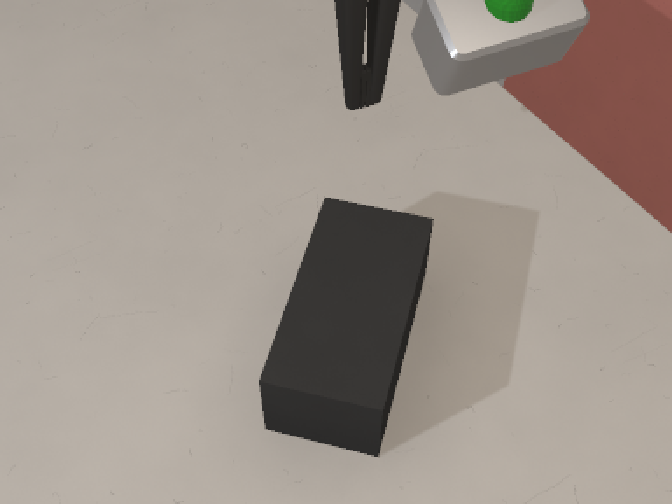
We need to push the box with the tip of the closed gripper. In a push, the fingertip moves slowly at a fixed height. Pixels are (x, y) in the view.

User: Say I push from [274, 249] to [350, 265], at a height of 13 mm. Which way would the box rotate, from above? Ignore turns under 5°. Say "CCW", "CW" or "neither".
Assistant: CW
